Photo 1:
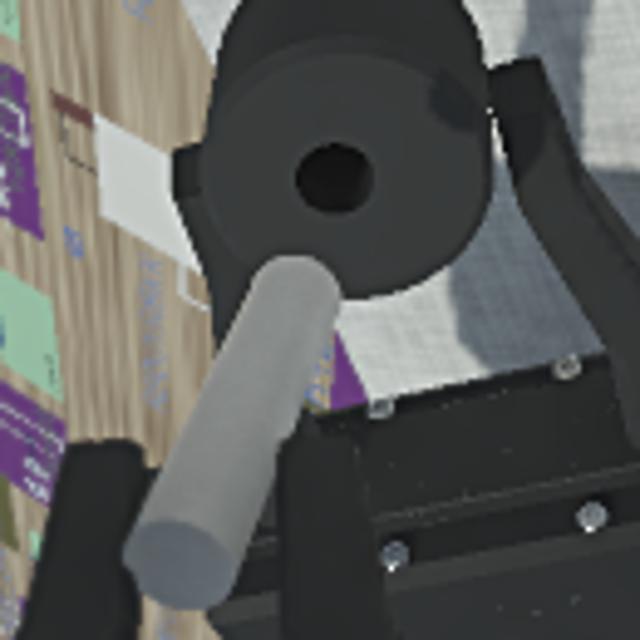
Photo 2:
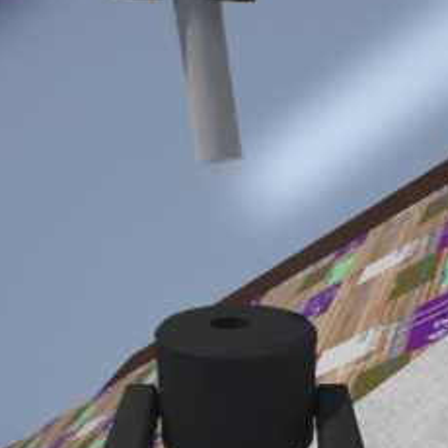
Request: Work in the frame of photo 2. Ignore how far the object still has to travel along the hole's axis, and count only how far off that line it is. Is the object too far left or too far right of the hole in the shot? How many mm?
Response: Left, 1.3 mm
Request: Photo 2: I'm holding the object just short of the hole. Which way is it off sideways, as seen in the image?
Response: Left.
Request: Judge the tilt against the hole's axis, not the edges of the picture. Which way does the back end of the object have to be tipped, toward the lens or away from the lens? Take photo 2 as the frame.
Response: Toward the lens
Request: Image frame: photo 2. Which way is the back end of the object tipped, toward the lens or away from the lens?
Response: Away from the lens
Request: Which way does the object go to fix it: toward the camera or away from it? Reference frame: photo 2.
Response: Toward the camera, 5.9 mm.
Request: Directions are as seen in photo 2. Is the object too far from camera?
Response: Yes
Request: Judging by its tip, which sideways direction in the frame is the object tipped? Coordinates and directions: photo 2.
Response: Right
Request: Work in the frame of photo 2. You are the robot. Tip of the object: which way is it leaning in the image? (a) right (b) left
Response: a
